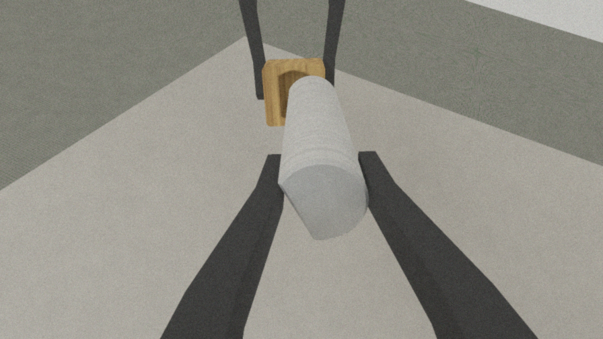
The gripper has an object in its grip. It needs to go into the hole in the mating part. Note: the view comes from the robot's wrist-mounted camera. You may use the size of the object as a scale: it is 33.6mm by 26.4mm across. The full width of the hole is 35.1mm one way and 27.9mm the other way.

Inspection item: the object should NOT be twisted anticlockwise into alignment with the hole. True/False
True
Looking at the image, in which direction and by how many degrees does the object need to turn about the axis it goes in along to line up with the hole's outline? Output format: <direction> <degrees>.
clockwise 25
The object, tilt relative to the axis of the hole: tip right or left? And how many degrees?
0°
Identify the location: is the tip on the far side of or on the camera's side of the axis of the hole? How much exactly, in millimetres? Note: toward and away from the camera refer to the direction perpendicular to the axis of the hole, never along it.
Camera's side, 0.2 mm
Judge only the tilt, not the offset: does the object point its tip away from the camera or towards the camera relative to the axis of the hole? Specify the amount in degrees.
Towards, 1°
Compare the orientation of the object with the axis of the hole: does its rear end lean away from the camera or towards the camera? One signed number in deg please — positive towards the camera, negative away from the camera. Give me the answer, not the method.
-1
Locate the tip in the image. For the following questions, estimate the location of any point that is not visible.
[311, 100]
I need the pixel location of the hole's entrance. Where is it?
[294, 96]
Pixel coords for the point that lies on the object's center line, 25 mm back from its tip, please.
[312, 112]
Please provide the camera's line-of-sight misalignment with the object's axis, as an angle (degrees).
17°
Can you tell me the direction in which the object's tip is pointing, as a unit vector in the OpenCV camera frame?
[0.00, -0.45, 0.89]
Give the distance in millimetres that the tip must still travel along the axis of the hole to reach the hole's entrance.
Hard to tell at this size: probably 0 to 16 mm. A closer look would help.
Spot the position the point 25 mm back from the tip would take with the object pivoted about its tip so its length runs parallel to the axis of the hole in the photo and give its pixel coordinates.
[312, 112]
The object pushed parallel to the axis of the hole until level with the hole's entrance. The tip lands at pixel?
[311, 96]
